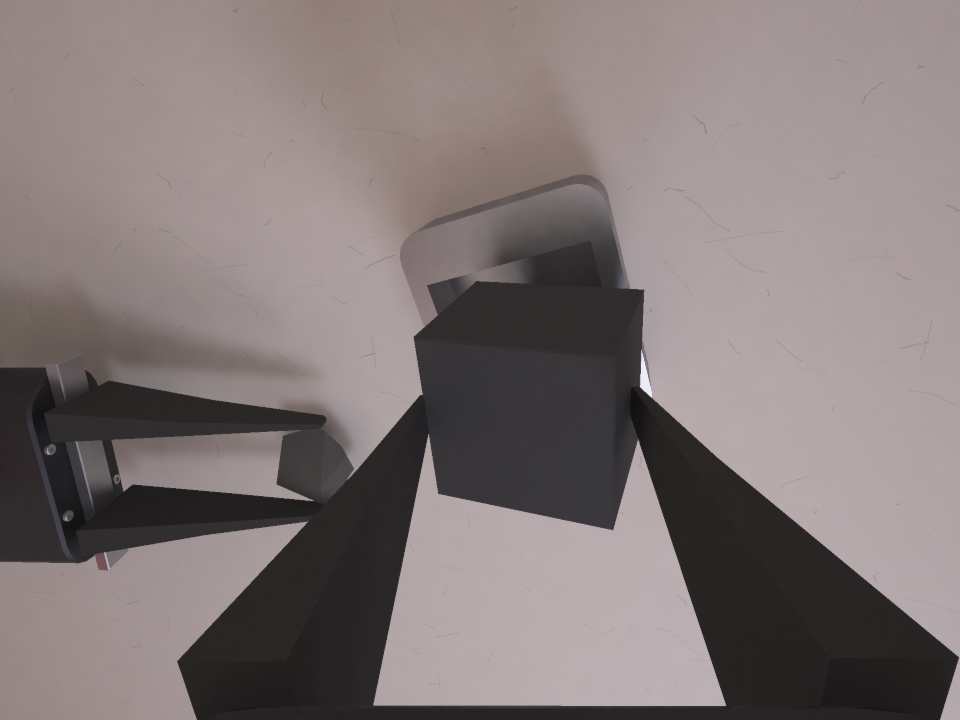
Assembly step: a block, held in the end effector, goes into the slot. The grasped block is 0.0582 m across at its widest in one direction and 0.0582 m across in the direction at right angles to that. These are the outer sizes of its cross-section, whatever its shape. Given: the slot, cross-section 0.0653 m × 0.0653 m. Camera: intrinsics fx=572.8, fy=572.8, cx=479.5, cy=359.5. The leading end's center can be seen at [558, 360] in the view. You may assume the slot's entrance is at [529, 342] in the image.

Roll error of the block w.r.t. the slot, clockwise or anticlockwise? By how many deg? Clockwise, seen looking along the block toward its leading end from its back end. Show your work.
Across its leading end, its midline runs from [485, 353] to [639, 368]
Matched to the slot, that would run from [489, 369] to [637, 350]
So it's rolled about 14° clockwise
So: 14° clockwise

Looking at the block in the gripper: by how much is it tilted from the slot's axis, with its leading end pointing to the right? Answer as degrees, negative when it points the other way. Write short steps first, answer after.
Leading end at [558, 360]
30 mm back along its center line: [533, 403]
If it were straight, that would be at [550, 399]
The difference has a component of 15.1 px to the left
At about 3.18 px/mm, that's 15.1 / 3.18 = 4.7 mm
Its back end leans asin(4.7 / 30) = 9° that way, so its leading end points to the right
So: +9

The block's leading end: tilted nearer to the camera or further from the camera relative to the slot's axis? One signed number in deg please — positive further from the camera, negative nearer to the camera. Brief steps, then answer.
If it were straight, the block would be seen about 25° from end-on
It's seen about 32° from end-on
Its back end leans 32 - 25 = 7° further from the camera, so its leading end points nearer to the camera
So: -7

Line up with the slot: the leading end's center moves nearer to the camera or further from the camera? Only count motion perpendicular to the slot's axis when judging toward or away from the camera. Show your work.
Leading end at [558, 360], slot at [529, 342]
Gap along the axis ≈ 18.4 mm
Pushed straight in, it lands at [562, 341]
Its miss has a component of 9.5 px nearer to the camera
Scale that way ≈ 2.35 px/mm
Offset = 9.5 / 2.35 = 4.0 mm
So: Further

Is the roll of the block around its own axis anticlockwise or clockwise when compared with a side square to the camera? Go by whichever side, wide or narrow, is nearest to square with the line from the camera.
Anticlockwise

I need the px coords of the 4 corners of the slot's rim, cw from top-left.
[426, 285], [590, 240], [630, 398], [478, 426]

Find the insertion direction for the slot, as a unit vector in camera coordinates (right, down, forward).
[0.21, -0.41, 0.89]

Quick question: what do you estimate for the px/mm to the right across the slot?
2.5
